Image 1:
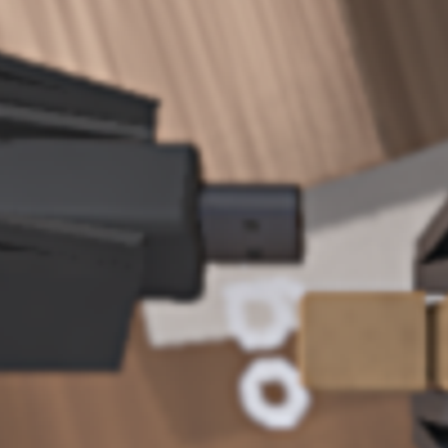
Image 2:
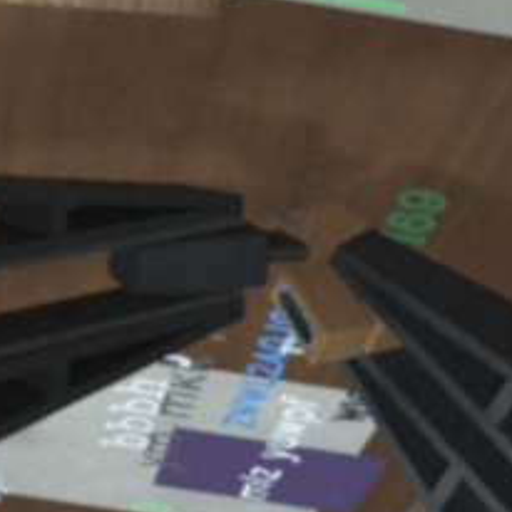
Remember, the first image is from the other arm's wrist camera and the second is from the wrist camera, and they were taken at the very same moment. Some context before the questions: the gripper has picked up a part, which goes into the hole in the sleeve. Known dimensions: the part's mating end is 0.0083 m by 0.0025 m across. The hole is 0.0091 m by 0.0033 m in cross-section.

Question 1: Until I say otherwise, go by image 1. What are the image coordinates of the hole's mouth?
(302, 340)
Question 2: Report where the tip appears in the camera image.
(302, 225)
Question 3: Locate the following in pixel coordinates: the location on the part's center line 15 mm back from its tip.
(86, 221)
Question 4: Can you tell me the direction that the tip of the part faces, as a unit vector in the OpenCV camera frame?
[1.00, 0.02, -0.09]
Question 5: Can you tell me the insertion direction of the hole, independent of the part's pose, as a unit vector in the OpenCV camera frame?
[1.00, 0.01, -0.06]
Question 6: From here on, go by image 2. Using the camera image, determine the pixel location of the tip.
(293, 244)
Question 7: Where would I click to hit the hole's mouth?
(295, 315)
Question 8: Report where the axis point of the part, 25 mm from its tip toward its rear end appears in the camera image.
(124, 261)
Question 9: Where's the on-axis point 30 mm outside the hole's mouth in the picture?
(91, 351)
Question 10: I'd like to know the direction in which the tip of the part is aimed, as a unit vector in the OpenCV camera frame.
[0.90, 0.02, 0.44]
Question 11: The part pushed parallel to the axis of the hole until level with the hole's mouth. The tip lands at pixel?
(295, 244)
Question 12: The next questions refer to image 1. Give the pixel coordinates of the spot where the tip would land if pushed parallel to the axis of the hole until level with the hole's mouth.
(306, 225)
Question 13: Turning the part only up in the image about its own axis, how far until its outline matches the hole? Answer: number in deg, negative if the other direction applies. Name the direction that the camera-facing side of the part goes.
-31
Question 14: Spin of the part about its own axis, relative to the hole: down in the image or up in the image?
up
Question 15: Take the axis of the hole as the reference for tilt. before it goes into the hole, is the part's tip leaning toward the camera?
yes
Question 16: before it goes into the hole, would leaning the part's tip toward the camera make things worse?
yes
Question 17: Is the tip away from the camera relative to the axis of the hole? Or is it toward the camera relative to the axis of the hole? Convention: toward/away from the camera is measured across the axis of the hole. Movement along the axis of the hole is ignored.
away
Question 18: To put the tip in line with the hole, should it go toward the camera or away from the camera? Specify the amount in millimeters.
toward, 5.7 mm
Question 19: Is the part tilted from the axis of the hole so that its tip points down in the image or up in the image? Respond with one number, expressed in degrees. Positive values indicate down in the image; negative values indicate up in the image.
1
